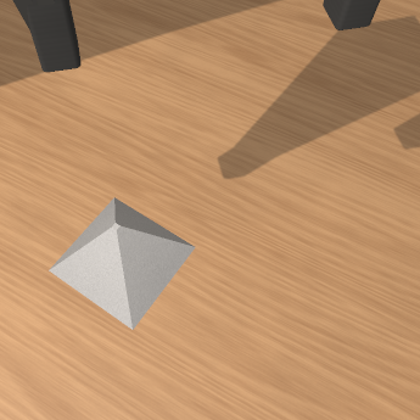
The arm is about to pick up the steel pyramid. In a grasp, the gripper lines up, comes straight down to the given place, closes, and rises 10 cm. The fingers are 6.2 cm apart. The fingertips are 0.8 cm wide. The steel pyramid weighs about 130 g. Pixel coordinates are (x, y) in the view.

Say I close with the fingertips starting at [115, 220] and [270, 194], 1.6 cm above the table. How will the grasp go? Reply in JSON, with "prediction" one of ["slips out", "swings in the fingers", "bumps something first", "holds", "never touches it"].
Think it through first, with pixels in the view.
Way in: a finger hits the steel pyramid at [113, 222].
Answer: {"prediction": "bumps something first"}
